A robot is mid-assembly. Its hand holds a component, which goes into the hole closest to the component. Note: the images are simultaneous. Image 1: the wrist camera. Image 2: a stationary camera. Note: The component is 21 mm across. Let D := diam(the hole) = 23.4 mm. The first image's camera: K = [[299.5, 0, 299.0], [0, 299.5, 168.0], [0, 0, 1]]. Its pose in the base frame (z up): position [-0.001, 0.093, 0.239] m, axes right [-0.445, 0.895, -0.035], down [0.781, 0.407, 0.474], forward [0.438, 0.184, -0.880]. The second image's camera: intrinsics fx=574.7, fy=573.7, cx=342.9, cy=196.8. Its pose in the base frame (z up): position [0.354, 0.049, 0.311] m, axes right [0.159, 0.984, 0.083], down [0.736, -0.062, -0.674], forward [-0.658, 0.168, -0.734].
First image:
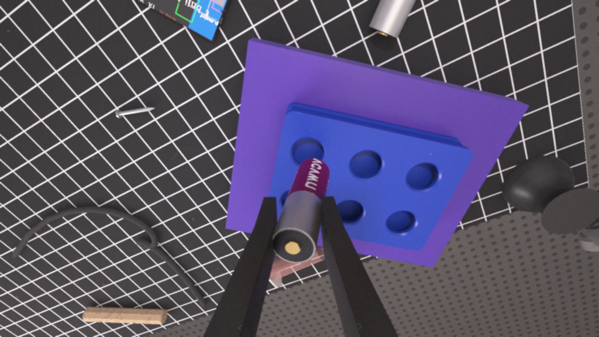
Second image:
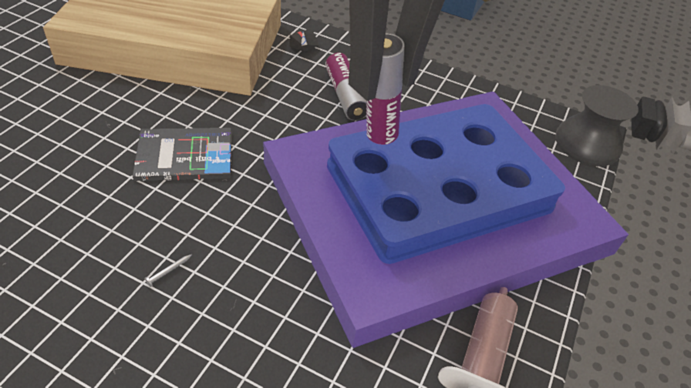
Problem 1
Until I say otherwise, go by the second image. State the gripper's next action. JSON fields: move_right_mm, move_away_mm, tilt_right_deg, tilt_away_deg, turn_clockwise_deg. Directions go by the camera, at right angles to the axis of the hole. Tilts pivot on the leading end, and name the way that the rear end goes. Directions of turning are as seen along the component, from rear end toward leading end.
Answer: {"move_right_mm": -4.3, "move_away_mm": -1.3, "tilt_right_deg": 6, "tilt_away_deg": 6, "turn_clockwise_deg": 0}
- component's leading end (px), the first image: (313,172)
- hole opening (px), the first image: (308,153)
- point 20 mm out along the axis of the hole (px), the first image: (307,166)
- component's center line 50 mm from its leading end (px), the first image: (300,219)
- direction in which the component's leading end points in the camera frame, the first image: [0.18, -0.47, 0.87]
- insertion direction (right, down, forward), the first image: [0.03, -0.47, 0.88]
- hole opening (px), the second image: (371,160)
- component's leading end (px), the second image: (382,133)
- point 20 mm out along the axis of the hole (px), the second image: (375,138)
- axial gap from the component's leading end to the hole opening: 24 mm
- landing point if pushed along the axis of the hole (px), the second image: (378,159)
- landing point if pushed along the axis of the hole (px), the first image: (313,156)
